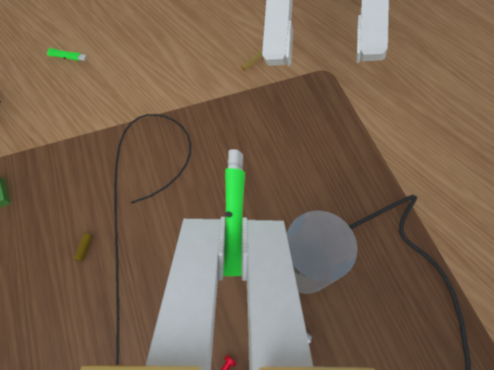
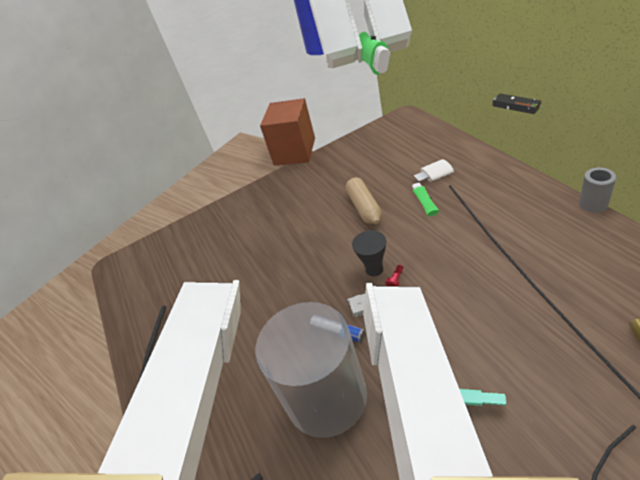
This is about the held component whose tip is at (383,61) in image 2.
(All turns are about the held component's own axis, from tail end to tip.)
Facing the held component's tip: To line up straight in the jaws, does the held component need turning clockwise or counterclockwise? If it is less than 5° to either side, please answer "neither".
Counterclockwise
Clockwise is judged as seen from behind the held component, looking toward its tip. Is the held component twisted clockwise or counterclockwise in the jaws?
Counterclockwise
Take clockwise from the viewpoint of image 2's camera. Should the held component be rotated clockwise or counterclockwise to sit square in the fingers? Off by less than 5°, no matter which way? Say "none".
Counterclockwise
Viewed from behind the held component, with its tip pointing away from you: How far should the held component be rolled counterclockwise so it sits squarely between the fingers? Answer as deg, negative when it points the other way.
-21
